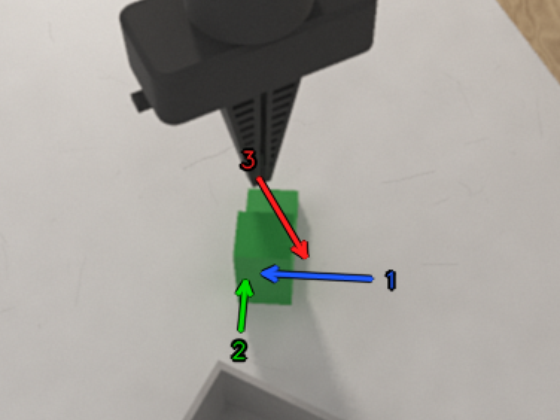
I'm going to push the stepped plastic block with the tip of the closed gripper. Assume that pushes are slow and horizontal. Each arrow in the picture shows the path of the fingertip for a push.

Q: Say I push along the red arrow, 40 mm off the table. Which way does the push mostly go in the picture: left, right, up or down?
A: down

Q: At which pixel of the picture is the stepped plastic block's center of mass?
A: (266, 251)

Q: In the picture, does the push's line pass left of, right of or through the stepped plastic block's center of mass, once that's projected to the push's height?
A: Right of it

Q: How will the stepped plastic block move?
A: It slides, and turns clockwise by about 35° (seen from above).
